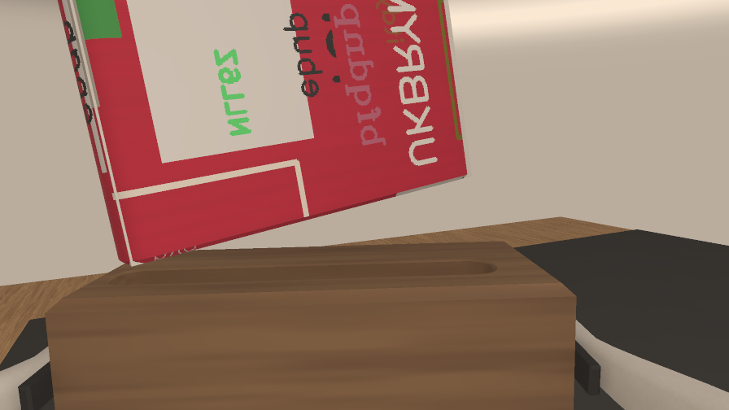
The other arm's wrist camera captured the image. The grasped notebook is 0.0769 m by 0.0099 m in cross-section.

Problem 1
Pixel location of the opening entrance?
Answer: [304, 271]
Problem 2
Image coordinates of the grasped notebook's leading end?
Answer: [325, 211]
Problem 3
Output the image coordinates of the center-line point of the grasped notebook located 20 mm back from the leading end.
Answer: [308, 113]
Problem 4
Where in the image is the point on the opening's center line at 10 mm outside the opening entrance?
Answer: [302, 223]
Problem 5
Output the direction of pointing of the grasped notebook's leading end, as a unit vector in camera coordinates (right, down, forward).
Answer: [0.16, 0.98, 0.13]
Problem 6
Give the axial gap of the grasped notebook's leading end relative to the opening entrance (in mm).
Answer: 12.4
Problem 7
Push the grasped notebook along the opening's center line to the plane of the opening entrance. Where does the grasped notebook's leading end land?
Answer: [327, 270]
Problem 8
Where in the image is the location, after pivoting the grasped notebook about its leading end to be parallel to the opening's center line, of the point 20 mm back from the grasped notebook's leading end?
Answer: [321, 111]
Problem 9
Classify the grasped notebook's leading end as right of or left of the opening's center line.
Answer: Right
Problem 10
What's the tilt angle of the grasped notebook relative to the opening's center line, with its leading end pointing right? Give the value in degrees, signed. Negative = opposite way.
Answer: 8
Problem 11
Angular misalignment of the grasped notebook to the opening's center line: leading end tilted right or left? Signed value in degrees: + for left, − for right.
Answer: -8
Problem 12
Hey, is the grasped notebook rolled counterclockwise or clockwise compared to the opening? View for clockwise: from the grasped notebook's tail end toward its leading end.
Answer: Counterclockwise
